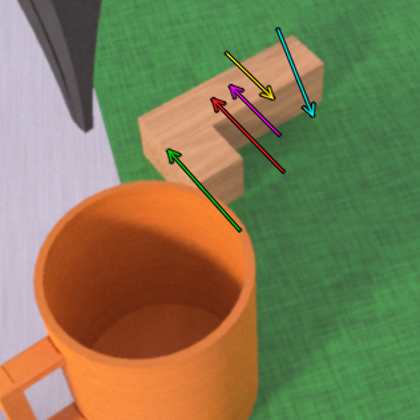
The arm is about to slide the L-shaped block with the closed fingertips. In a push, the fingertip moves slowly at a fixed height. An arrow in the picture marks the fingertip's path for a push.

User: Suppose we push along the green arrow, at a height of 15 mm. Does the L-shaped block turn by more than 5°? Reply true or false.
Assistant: true
